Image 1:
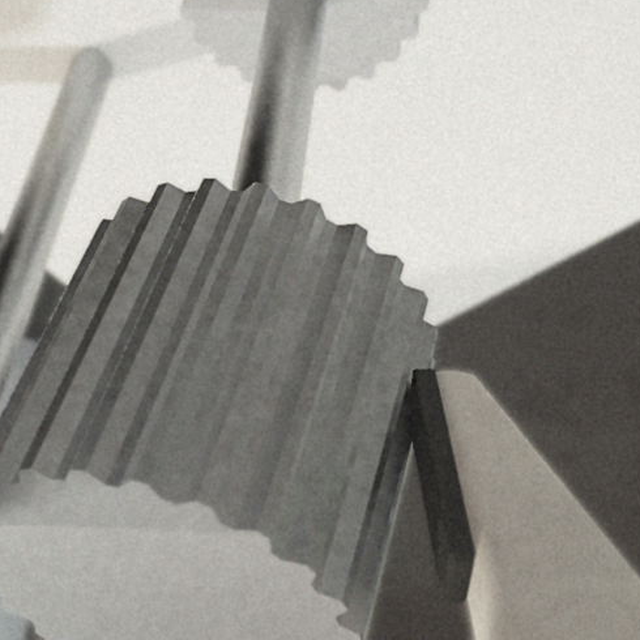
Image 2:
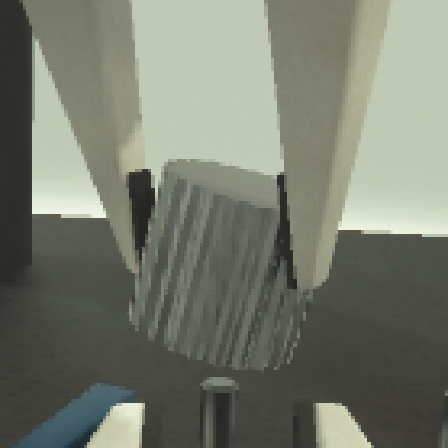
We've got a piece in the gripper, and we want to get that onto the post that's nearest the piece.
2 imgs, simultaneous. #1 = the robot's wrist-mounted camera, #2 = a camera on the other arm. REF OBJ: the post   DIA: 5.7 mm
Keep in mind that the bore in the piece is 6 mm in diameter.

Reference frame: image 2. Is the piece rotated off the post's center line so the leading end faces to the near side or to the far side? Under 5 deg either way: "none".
none

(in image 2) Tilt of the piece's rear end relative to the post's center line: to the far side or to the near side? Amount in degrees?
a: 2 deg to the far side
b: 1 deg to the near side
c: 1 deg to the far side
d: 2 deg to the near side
d

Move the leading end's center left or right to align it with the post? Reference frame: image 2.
right

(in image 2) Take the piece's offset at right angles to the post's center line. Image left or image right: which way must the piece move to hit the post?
Image right

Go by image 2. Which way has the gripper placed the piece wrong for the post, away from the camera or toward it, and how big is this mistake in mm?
Toward the camera, 0.7 mm.

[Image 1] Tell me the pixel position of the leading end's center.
(256, 313)

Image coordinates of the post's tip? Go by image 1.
(255, 257)

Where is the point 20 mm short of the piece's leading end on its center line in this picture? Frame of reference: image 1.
(166, 554)

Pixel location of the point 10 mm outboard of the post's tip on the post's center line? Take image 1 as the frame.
(239, 350)

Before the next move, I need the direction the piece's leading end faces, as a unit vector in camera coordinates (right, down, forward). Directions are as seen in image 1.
[0.30, -0.72, 0.63]

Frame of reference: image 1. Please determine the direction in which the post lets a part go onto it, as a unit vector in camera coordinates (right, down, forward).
[0.14, -0.67, 0.73]

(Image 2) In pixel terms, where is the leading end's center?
(211, 333)

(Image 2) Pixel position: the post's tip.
(220, 381)

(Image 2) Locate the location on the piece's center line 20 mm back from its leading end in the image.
(245, 206)

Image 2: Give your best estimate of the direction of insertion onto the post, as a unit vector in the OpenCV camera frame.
[-0.06, 0.95, 0.30]

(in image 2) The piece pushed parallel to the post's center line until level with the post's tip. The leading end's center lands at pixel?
(208, 382)

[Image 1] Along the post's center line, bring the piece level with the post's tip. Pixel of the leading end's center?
(268, 241)
